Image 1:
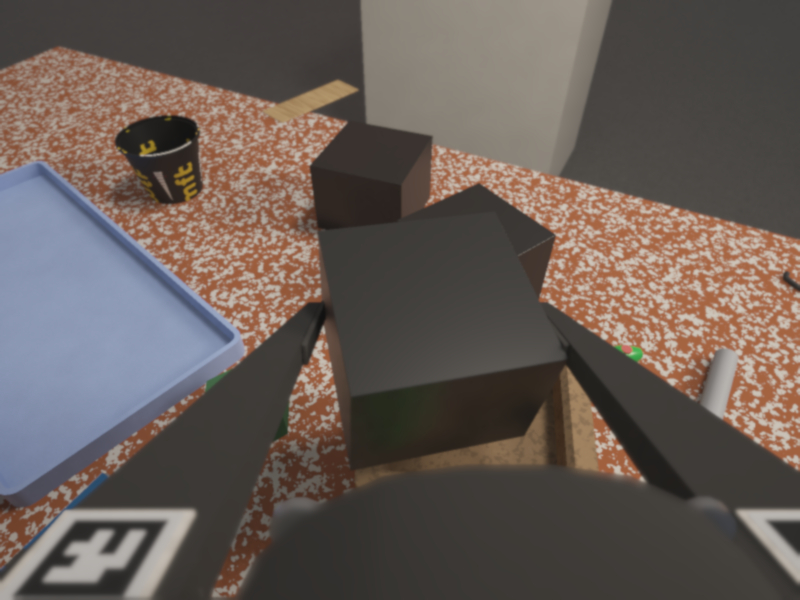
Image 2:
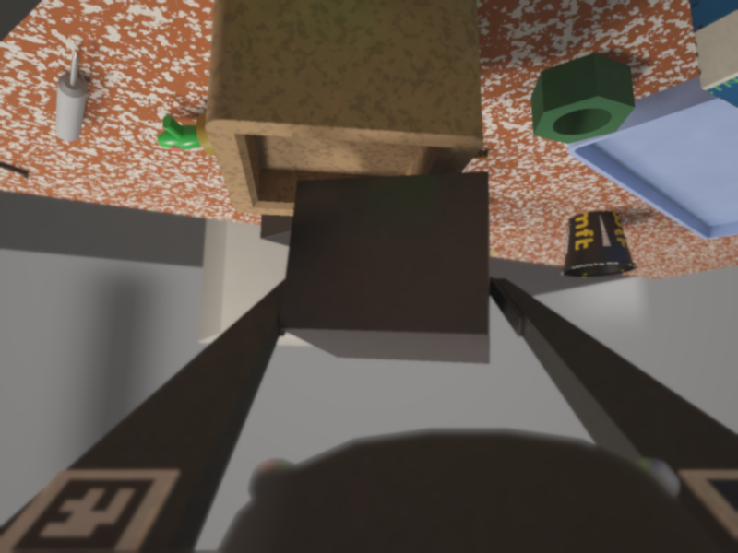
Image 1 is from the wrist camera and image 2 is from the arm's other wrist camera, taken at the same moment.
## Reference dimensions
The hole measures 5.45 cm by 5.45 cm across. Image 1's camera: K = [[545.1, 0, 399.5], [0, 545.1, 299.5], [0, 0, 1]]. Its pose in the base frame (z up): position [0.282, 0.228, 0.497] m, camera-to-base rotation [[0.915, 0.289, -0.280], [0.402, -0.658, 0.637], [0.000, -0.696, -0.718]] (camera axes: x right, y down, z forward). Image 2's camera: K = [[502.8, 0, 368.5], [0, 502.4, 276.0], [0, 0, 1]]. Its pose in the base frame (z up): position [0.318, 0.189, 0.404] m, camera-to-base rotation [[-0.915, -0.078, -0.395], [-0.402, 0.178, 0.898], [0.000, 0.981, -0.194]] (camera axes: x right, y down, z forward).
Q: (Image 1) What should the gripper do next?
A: Swing the held piece's back end 5° to the left and 5° away from the viewer, pivoting on its leading end. Roll it 22° clockwise, as seen from its back end. Shift the held piece 21 mm to the right. Then slide it straight in.
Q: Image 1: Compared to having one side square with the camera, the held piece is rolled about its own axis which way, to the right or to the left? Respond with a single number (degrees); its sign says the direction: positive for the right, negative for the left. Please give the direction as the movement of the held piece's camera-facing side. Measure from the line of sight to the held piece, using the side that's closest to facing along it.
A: 24
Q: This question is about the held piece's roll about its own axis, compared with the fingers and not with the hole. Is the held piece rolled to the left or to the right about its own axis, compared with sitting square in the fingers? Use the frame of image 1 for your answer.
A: Right
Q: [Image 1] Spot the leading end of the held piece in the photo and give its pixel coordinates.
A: (417, 375)
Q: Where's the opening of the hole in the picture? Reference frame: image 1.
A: (480, 402)
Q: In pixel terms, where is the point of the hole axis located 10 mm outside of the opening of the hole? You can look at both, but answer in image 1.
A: (483, 384)
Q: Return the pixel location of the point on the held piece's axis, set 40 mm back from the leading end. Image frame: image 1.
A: (432, 297)
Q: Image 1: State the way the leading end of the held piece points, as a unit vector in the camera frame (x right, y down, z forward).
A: [-0.07, 0.63, 0.78]
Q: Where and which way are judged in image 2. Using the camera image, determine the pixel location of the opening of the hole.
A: (339, 182)
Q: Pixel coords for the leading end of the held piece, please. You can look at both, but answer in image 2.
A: (404, 215)
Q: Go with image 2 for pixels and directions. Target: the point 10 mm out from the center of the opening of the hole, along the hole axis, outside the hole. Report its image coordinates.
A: (338, 212)
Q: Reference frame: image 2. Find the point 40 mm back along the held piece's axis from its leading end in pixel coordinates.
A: (397, 338)
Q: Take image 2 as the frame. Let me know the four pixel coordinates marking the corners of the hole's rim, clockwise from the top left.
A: (242, 137), (447, 150), (404, 213), (257, 206)
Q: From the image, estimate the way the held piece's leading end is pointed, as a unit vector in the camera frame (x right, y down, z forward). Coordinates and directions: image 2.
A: [0.07, -0.96, 0.28]
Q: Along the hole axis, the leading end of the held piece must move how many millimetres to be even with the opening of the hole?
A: 10 mm
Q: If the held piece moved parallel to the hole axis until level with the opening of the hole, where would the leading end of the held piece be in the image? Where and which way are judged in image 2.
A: (404, 186)
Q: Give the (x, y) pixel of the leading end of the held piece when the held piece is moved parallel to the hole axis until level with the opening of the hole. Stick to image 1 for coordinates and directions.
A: (416, 393)
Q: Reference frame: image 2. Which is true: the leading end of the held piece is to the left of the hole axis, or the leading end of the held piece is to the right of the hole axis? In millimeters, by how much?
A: Right, 21 mm
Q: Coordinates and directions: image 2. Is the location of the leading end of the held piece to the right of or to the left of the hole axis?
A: Right
